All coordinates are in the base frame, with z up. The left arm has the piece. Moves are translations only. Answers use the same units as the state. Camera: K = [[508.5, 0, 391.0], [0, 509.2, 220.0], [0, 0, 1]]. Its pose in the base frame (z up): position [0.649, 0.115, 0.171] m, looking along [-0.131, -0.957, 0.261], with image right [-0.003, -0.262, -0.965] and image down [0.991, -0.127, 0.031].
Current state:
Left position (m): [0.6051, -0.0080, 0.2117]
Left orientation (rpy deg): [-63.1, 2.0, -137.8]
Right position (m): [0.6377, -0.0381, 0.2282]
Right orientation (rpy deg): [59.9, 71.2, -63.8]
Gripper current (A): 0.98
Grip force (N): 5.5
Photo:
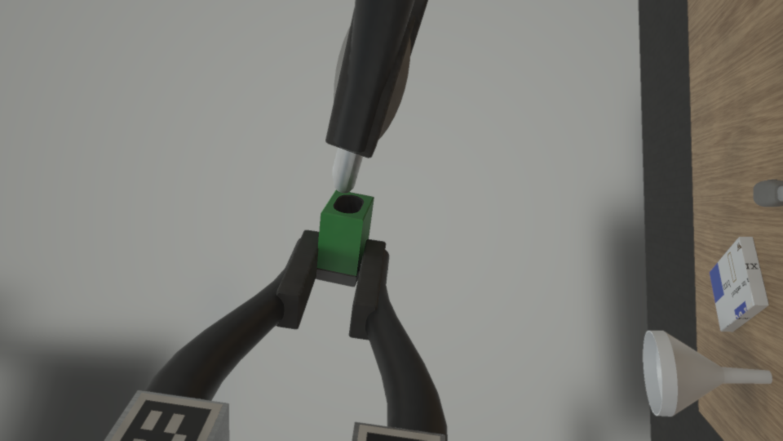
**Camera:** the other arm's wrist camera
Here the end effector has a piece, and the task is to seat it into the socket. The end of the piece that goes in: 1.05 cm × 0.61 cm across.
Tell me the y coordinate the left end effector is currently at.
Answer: -0.0080
